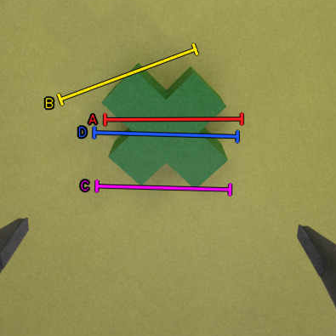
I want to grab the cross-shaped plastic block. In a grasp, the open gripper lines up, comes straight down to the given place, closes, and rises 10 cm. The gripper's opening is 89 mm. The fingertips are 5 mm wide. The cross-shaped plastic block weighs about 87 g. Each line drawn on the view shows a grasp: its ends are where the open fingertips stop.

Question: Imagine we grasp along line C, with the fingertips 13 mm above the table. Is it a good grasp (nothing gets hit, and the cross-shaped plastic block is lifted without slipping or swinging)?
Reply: No
